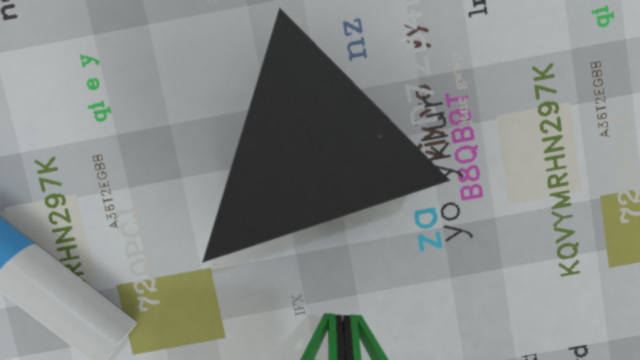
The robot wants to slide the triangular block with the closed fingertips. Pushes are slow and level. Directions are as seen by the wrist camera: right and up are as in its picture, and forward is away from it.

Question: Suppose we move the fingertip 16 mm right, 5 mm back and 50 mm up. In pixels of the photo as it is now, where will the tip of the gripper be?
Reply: (406, 133)

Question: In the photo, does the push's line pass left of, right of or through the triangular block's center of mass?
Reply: Right of it

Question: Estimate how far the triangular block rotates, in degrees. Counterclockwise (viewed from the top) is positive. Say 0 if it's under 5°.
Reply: 31

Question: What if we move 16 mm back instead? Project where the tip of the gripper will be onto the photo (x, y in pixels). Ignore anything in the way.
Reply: (345, 340)
